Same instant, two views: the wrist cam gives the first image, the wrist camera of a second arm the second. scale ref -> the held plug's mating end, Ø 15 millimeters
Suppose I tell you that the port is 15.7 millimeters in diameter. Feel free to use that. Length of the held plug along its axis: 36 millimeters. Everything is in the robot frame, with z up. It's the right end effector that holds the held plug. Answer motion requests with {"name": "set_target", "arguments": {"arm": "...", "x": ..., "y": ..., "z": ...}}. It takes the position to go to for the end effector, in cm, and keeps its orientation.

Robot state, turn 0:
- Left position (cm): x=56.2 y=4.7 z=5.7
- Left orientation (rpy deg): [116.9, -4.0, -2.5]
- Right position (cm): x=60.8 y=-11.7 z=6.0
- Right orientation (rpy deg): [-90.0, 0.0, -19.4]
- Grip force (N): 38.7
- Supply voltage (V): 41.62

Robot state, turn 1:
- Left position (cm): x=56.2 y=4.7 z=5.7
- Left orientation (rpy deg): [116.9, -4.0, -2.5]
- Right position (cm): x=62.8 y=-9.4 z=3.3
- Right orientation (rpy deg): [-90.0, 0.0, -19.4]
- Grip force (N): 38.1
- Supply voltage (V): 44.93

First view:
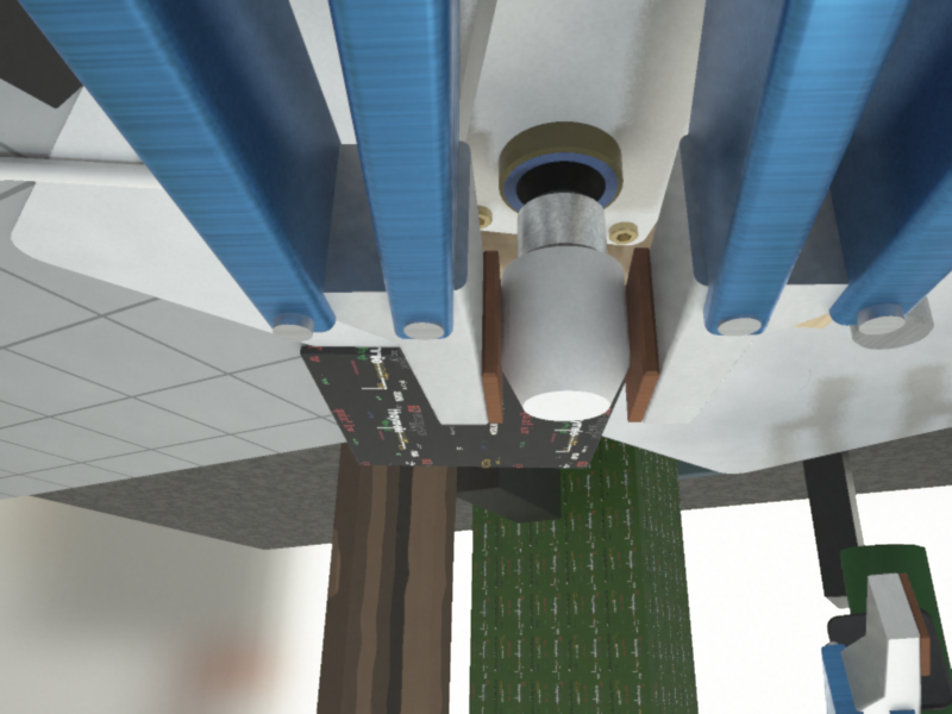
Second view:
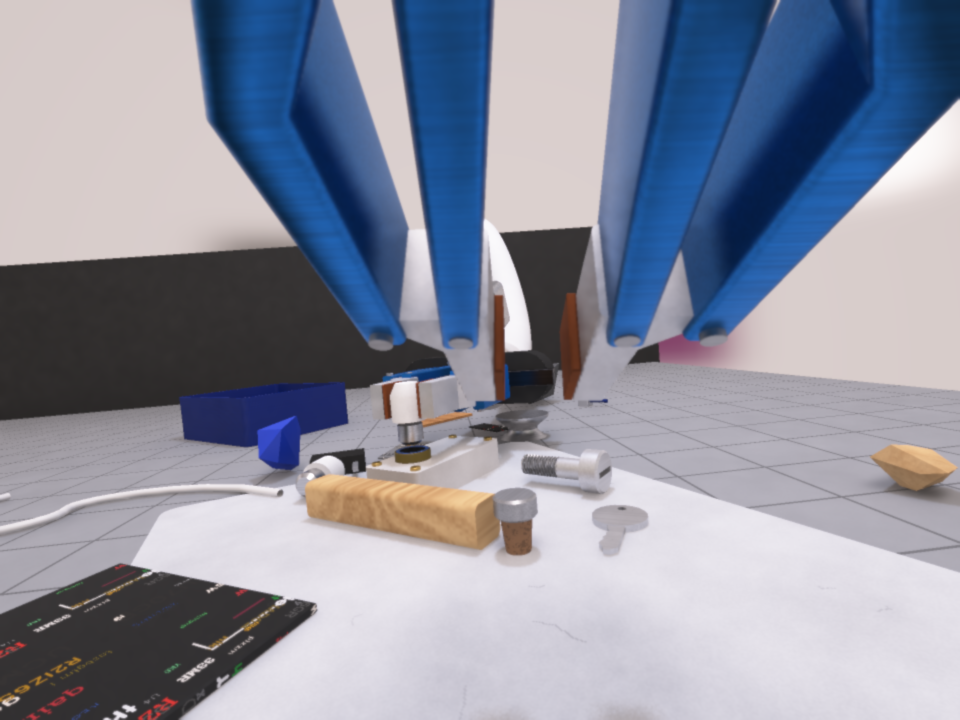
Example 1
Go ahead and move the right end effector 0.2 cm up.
{"name": "set_target", "arguments": {"arm": "right", "x": 62.8, "y": -9.4, "z": 3.5}}
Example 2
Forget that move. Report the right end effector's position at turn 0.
x=60.8 y=-11.7 z=6.0
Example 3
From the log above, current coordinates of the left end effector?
x=56.2 y=4.7 z=5.7
